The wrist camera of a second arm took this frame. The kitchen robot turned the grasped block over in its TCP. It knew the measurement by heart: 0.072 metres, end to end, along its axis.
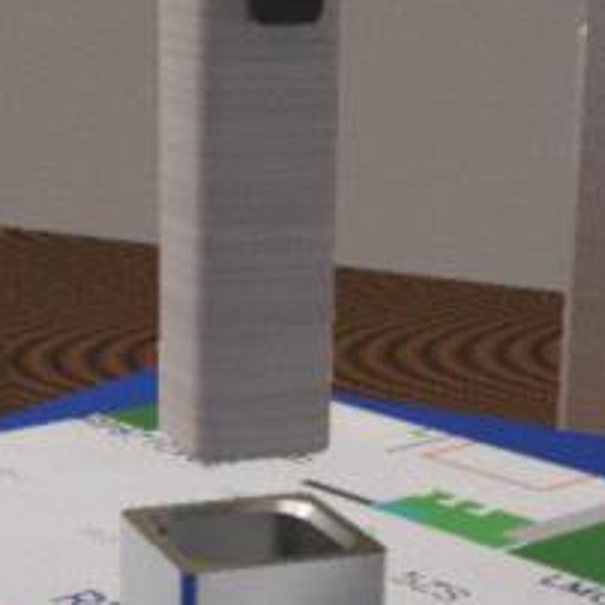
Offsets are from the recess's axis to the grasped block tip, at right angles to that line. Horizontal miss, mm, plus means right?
-1 mm
